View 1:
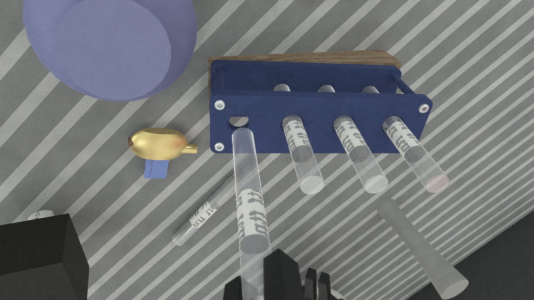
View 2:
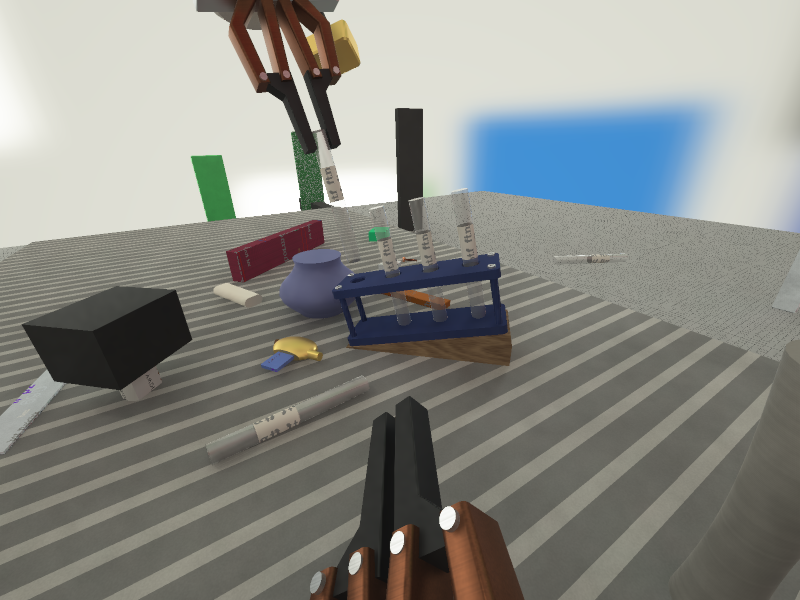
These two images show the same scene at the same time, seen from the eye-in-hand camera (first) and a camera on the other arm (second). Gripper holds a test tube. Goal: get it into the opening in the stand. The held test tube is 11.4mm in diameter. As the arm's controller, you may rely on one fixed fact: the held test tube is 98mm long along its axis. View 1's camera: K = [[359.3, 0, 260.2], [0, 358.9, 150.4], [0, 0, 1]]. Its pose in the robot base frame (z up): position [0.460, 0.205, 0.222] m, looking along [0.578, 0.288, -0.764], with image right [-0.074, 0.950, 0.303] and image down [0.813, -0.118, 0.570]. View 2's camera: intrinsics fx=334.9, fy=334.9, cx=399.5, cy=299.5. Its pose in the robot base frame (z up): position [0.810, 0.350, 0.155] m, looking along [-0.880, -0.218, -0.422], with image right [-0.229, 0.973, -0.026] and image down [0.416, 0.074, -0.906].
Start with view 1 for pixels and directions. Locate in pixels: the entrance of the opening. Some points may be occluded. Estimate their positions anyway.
(239, 123)
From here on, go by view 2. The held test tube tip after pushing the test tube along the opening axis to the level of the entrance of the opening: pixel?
(359, 278)
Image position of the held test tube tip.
(354, 261)
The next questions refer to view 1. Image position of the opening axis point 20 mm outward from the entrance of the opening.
(241, 143)
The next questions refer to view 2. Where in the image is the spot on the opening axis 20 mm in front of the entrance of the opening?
(351, 256)
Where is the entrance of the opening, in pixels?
(358, 279)
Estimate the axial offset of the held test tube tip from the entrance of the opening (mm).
16 mm
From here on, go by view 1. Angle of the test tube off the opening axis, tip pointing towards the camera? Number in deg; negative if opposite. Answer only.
0.0
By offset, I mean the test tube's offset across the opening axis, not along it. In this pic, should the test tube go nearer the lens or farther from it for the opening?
Farther
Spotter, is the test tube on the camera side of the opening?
Yes
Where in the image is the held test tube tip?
(242, 135)
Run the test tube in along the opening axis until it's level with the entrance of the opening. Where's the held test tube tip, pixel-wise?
(240, 120)
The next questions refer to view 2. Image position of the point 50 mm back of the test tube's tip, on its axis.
(336, 199)
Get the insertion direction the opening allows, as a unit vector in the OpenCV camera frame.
[0.22, 0.90, 0.37]
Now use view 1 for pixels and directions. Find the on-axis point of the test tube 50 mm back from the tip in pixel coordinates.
(249, 200)
